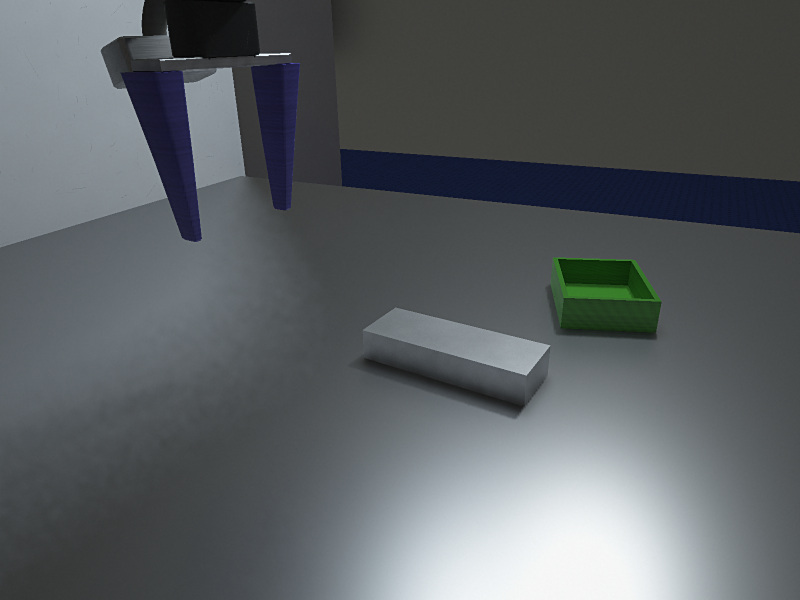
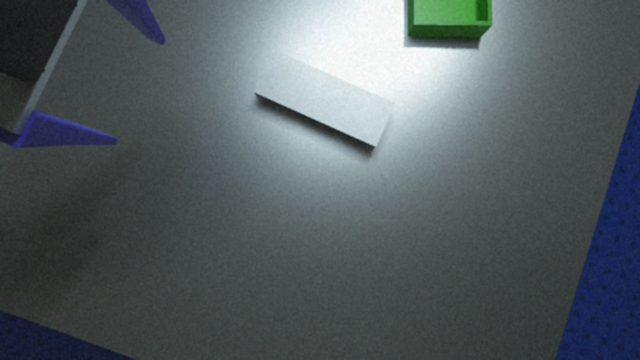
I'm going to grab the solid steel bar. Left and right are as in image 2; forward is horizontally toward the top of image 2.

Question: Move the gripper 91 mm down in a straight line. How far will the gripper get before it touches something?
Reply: All the way
